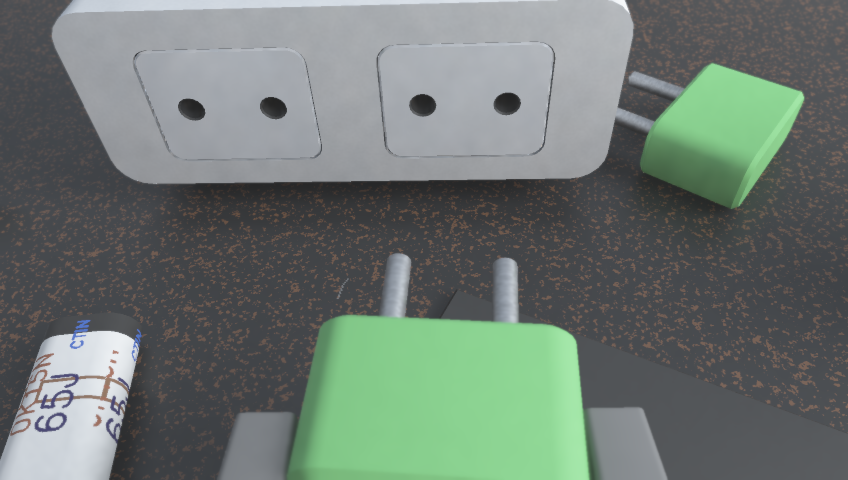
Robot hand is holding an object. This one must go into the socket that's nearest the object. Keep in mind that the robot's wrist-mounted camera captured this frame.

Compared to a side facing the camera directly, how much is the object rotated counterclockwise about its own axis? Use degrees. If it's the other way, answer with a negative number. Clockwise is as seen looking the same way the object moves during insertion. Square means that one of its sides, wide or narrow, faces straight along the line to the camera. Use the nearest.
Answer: 2
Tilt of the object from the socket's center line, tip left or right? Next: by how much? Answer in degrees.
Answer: Right, 3°
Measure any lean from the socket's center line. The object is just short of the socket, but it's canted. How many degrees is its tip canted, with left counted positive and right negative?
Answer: -3°
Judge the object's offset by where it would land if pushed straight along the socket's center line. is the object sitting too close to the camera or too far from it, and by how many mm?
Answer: too far from the camera, 1.7 mm
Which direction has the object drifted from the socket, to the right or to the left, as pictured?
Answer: It has drifted to the left.
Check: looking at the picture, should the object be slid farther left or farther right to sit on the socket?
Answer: Farther right
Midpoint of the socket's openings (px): (464, 104)
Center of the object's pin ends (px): (451, 261)
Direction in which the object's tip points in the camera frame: [0.08, -0.74, 0.67]
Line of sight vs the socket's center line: 35°
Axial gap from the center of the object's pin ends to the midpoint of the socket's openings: 0.0456 m
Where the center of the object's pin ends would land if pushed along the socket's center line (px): (450, 111)
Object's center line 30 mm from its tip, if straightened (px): (453, 412)
